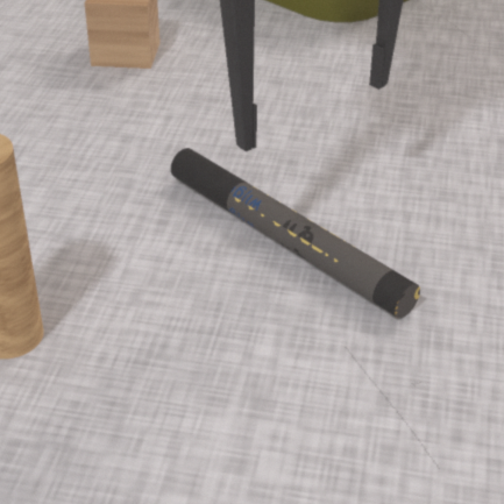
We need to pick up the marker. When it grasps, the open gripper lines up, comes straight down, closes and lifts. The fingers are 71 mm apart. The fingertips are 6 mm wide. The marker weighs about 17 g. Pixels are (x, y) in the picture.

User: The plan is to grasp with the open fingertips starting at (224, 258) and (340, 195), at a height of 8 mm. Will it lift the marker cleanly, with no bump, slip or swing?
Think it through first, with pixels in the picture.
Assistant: Way in: clear.
The fingers overlap it by 8 mm from their tips.
Width at the pads: 15 mm
Once gripped, the pads press on it about 5° from head-on.
Weight: about 17 g
Center of mass: (284, 225), 0 mm horizontally from the middle of where it's gripped
The pads can hold that.
Answer: Yes
